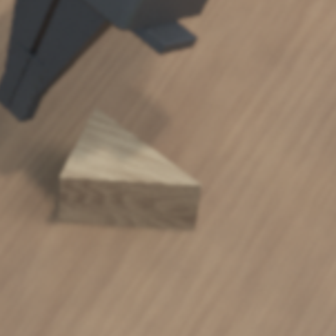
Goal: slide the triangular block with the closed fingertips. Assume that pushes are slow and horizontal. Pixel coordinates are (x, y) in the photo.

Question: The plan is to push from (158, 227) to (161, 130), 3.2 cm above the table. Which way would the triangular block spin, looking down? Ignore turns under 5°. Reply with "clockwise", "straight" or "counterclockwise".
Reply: counterclockwise
